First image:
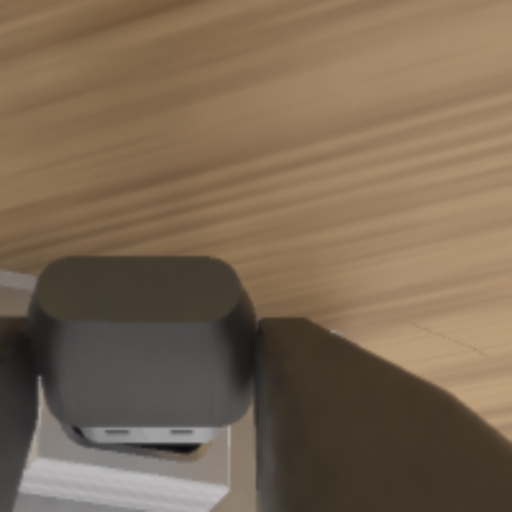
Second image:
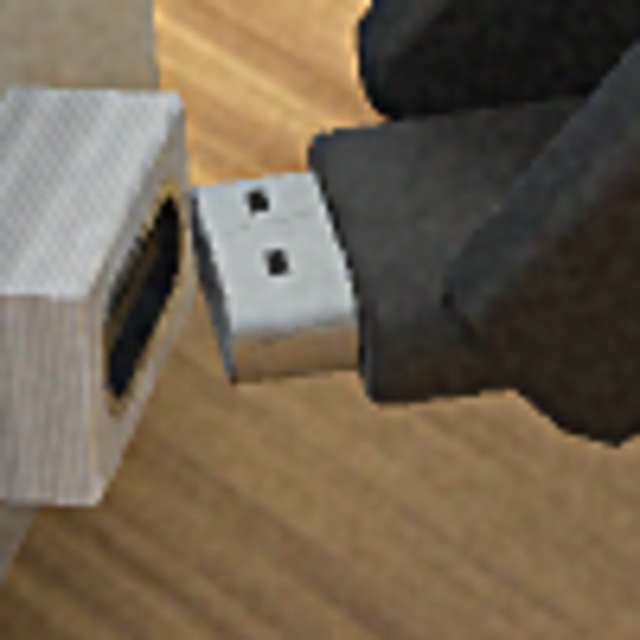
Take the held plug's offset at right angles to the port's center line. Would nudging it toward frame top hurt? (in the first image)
No
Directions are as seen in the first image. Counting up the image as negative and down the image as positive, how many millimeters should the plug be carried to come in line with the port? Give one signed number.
-1 mm
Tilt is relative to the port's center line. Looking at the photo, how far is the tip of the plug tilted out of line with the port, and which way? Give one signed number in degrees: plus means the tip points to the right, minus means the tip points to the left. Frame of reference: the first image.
21°
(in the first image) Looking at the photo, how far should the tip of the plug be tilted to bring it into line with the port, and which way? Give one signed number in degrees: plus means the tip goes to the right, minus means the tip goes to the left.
-21°
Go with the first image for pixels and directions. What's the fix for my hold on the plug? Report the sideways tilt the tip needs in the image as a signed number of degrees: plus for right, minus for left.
-21°
